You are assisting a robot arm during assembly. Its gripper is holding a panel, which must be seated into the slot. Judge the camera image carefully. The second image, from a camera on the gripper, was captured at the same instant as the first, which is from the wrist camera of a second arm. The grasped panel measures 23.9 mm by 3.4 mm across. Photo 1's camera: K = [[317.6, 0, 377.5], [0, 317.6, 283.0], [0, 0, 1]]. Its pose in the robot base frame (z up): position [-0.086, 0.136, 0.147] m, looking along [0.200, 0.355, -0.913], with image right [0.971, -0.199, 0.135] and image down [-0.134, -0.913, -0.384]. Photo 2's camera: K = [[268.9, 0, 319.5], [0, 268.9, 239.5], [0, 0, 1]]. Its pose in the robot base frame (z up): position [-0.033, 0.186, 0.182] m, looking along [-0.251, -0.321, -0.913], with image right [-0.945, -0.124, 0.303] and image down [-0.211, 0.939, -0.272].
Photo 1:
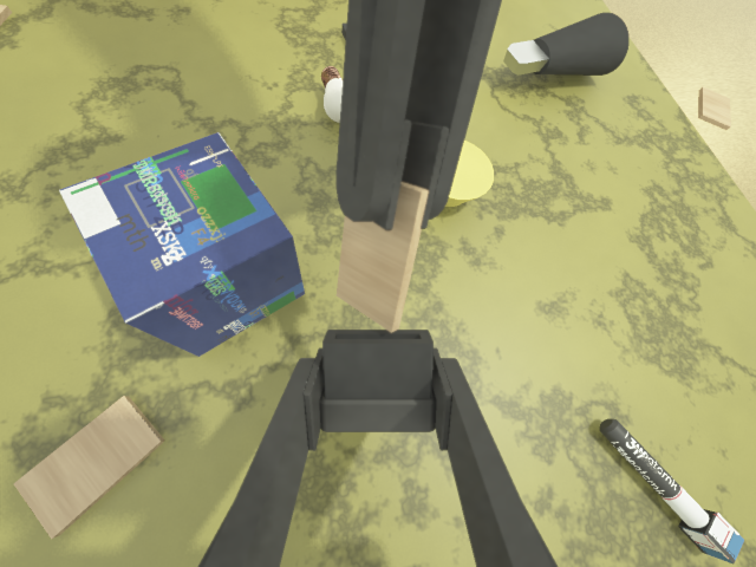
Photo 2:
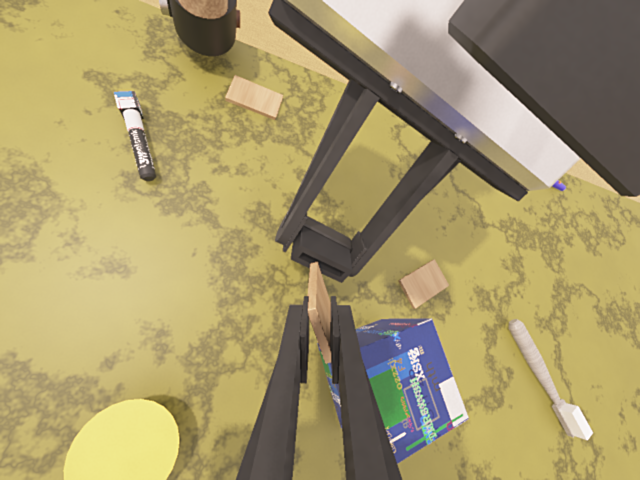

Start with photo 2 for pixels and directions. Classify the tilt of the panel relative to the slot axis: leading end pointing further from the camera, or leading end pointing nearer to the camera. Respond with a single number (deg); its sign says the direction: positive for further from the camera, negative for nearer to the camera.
+17

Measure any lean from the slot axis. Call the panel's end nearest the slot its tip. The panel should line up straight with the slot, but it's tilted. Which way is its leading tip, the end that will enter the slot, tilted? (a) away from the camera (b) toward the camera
a

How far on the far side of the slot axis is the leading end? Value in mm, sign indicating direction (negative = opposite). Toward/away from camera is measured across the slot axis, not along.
+8.0

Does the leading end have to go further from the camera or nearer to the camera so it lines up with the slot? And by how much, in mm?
8.0 mm nearer

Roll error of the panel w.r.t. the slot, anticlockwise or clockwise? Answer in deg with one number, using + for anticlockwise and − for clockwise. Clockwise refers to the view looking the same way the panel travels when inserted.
-42

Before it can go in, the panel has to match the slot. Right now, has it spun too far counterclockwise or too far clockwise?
clockwise

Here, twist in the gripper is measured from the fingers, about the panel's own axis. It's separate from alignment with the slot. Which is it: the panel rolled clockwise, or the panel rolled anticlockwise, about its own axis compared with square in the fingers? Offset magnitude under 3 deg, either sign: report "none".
Anticlockwise

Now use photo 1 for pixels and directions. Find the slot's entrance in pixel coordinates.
x=377, y=336

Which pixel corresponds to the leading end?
x=365, y=311

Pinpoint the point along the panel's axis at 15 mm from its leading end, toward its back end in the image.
x=372, y=267

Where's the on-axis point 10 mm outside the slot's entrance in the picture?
x=377, y=302

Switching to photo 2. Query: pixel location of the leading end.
x=320, y=284

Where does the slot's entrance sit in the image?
x=322, y=265

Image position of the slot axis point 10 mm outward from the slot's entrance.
x=322, y=279

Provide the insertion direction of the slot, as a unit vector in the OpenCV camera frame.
[0.00, -0.58, 0.81]

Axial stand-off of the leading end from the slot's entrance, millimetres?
5.0 mm

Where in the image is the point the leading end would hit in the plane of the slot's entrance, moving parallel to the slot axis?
x=320, y=277

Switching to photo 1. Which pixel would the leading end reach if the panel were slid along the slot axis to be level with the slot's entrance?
x=365, y=327
